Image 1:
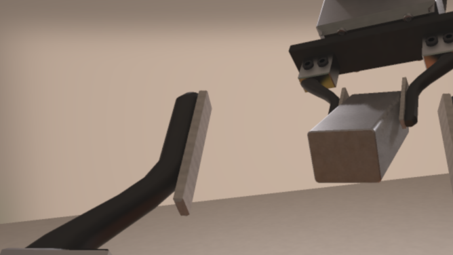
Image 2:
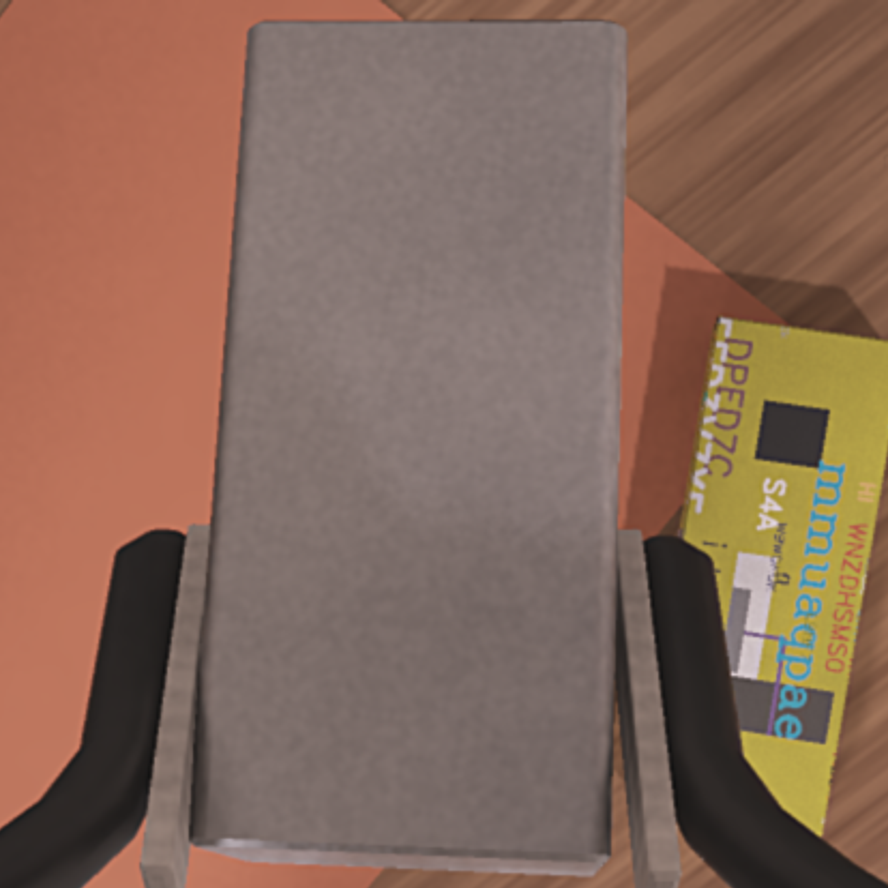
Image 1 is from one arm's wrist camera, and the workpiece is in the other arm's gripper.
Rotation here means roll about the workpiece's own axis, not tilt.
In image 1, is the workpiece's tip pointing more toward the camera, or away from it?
Toward
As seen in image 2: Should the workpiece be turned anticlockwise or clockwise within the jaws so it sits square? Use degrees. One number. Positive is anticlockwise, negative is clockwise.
-5
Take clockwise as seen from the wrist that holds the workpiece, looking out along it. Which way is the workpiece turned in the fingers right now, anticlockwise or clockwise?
Anticlockwise
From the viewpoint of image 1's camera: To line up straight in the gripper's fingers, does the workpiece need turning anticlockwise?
Yes
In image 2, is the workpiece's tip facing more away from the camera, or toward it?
Away
